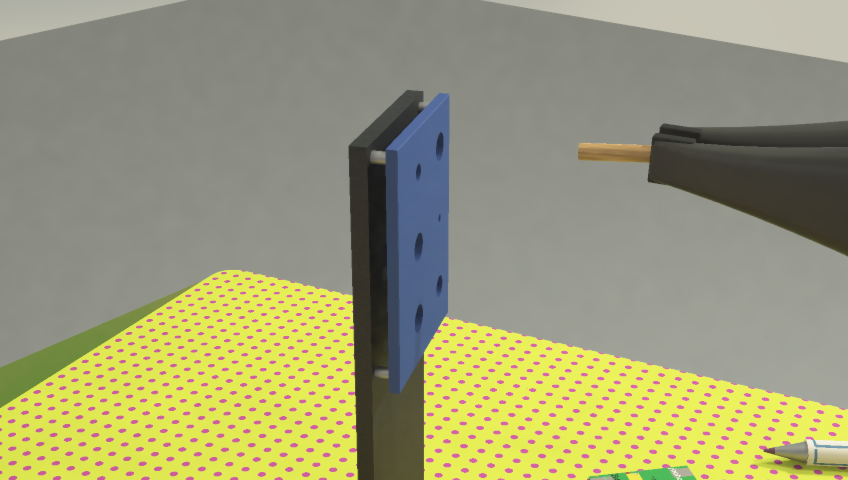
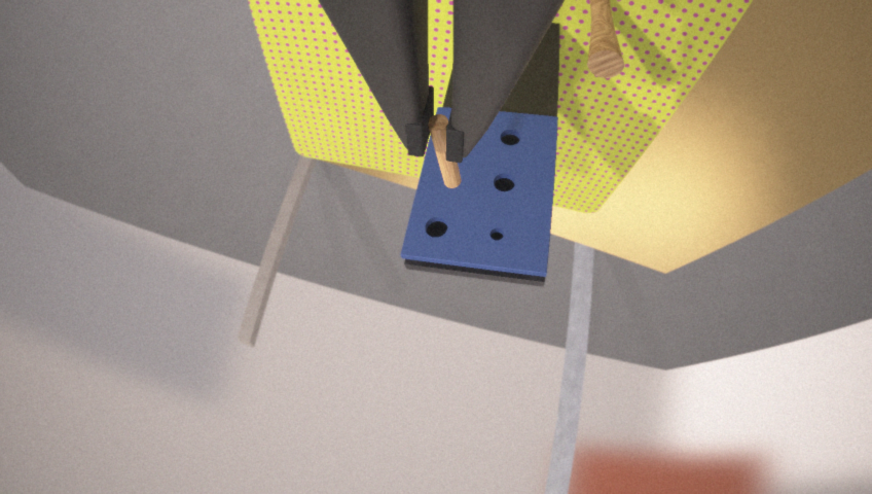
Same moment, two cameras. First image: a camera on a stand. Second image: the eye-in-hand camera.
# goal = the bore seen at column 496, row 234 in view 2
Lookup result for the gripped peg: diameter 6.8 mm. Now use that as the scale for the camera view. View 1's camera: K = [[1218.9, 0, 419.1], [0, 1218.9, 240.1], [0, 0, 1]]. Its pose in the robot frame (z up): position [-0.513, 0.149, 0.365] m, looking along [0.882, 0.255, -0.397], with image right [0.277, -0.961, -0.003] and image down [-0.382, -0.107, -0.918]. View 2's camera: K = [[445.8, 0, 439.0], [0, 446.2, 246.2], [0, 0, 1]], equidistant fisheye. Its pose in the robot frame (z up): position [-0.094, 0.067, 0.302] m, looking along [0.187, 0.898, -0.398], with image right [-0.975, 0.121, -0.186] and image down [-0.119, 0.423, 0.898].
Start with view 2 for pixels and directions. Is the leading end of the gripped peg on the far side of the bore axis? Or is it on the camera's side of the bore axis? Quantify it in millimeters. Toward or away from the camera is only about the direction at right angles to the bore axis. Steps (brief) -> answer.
View 2: tip at [452, 180], bore at [496, 234]
View 1: tip at [579, 151], bore at [418, 172]
Let g be the gap along the axis, d the offset away from view 2's camera, and s the offset to the right in view 2
s ≈ -17.6 mm
In view 2 it looks 21.3 mm out along the axis: 0.45 g + 0.89 d + 0.08 s = 21.3
In view 1 it looks 61.7 mm out along the axis: 0.97 g + 0.15 d - 0.22 s = 61.7
Solving: g = 60.4 mm, d = -5.0 mm
So: camera's side, 5.0 mm
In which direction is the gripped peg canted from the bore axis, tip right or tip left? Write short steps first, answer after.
Tip at [452, 180]
30 mm back along its center line: [441, 135]
If it were straight, that would be at [444, 132]
The difference has a component of 3.0 px left
At about 2.95 px/mm, that's 3.0 / 2.95 = 1.0 mm
Its tail end leans asin(1.0 / 30) = 2° that way, so its tip points right
So: right
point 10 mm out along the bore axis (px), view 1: [442, 174]
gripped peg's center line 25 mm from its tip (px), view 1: [644, 153]
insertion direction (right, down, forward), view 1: [-0.96, -0.11, 0.26]
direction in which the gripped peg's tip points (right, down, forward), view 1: [-0.97, -0.05, 0.25]
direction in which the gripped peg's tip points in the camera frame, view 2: [0.15, 0.38, 0.91]
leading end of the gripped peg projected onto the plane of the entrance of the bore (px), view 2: [463, 246]
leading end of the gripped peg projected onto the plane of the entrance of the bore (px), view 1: [429, 138]
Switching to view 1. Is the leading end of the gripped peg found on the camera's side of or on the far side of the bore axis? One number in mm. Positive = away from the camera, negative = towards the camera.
12.0
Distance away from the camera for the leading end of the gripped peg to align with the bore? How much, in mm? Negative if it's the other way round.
-12.0
